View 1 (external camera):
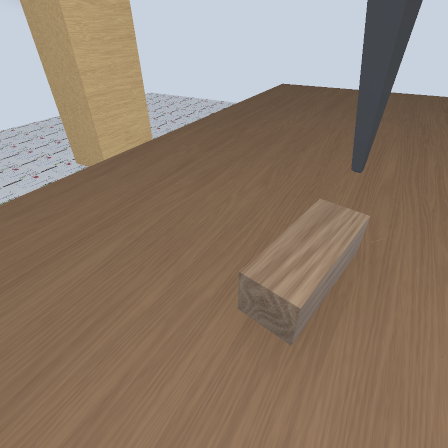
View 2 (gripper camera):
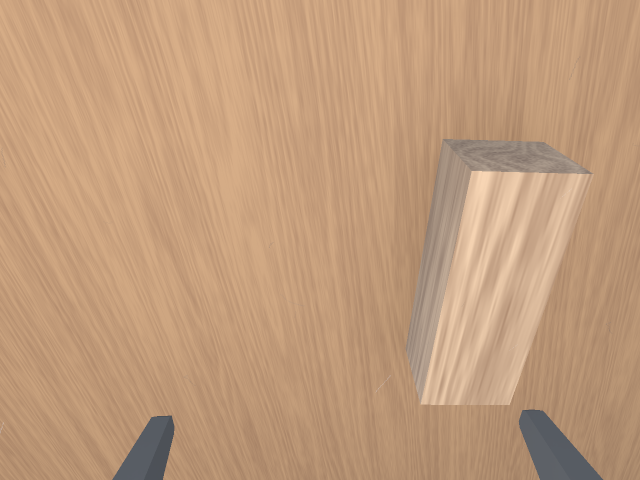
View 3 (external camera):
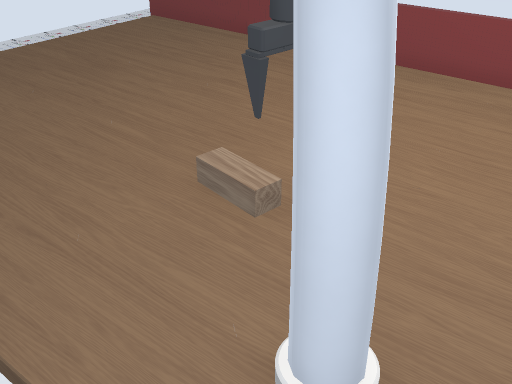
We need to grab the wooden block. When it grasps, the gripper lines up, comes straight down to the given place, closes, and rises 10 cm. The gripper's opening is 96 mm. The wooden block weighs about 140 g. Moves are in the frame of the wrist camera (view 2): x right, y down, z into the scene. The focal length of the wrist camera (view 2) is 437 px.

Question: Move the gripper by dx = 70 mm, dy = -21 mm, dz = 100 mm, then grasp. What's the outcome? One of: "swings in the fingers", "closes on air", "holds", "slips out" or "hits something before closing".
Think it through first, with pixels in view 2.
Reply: Open fingertips: [379, 297] and [567, 294]
Their height above the table: 16 mm
Way in: clear.
The fingers overlap it by 25 mm from their tips.
Width at the pads: 46 mm
Once gripped, the pads press on it head-on.
Weight: about 140 g
Center of mass: [478, 281], 12 mm horizontally from the middle of where it's gripped
The pads can hold that.
Answer: holds
